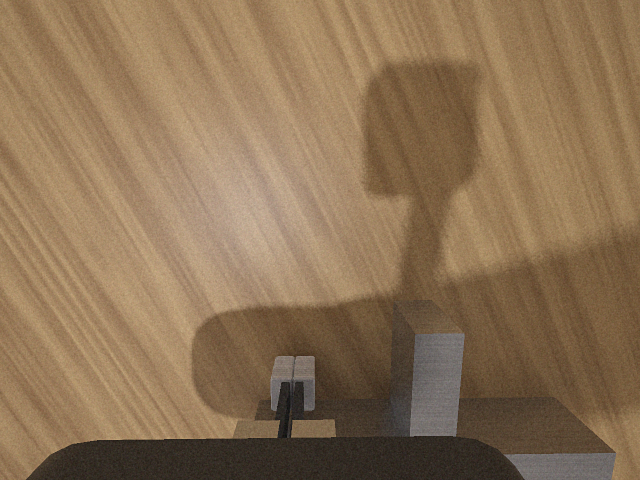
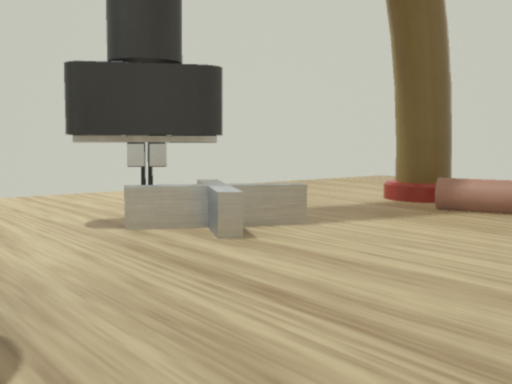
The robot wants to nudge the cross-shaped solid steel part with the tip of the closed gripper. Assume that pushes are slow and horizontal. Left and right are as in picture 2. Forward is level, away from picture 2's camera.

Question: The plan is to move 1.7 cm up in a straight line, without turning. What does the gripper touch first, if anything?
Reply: Nothing
